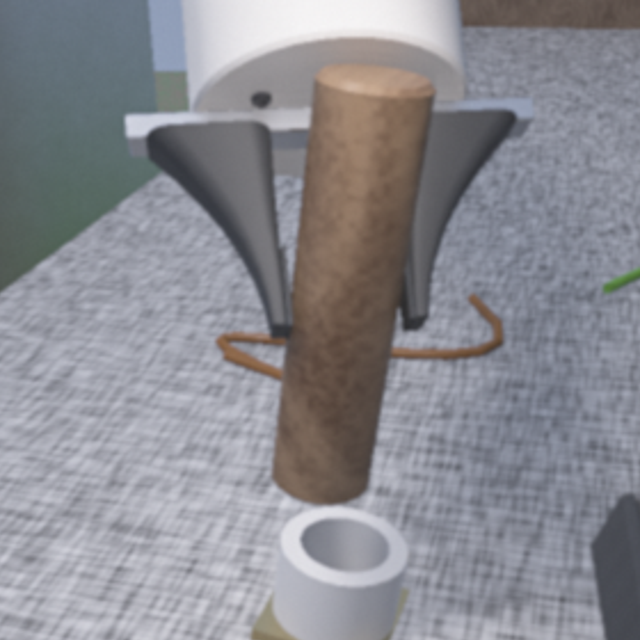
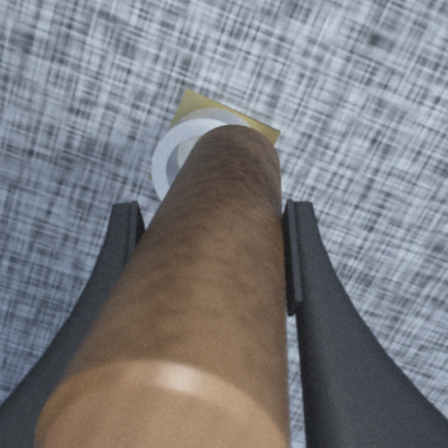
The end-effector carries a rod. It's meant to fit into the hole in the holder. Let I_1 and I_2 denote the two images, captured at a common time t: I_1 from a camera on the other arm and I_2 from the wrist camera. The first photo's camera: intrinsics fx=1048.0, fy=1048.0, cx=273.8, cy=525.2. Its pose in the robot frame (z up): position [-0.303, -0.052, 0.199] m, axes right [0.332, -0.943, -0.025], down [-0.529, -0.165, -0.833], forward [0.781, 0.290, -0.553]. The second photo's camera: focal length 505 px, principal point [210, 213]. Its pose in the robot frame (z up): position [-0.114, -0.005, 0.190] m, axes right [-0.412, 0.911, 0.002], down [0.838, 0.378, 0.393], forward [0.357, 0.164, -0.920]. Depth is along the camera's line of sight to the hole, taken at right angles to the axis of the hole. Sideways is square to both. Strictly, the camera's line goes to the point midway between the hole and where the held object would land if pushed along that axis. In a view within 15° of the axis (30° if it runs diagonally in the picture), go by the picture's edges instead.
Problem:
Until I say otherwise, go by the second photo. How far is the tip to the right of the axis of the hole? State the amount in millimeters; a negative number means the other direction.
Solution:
8.1

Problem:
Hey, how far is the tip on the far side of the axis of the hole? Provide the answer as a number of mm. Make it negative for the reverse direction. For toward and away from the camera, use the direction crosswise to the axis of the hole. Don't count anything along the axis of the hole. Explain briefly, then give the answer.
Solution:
The second photo: tip at [233, 169], hole at [203, 173]
The first photo: tip at [319, 482], hole at [345, 543]
Let g be the gap along the axis, d the offset away from the second photo's camera, and s the offset to the right in the second photo
s ≈ 8.1 mm
In the second photo it looks -4.7 mm out along the axis: 0.29 g + 0.95 d - 0.08 s = -4.7
In the first photo it looks 14.9 mm out along the axis: 0.81 g + 0.59 d + 0.07 s = 14.9
Solving: g = 26.7 mm, d = -12.4 mm
Answer: -12.4

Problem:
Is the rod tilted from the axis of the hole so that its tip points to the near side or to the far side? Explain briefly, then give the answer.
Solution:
Tip at [233, 169]
50 mm back along its center line: [214, 247]
If it were straight, that would be at [214, 237]
The difference has a component of 9.8 px to the far side
At about 4.83 px/mm, that's 9.8 / 4.83 = 2.0 mm
Its back end leans asin(2.0 / 50) = 2° that way, so its tip points to the near side
Answer: near side
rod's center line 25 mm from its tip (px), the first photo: [331, 397]
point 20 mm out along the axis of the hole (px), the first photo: [354, 486]
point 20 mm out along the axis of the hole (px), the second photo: [195, 191]
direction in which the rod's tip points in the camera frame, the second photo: [0.12, -0.38, 0.92]
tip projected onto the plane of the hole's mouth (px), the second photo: [239, 148]
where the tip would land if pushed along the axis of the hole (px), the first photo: [307, 562]

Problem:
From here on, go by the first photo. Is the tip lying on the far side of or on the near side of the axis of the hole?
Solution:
near side

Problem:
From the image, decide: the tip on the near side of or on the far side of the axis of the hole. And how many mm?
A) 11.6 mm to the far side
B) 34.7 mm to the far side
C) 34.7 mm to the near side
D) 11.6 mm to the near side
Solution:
D
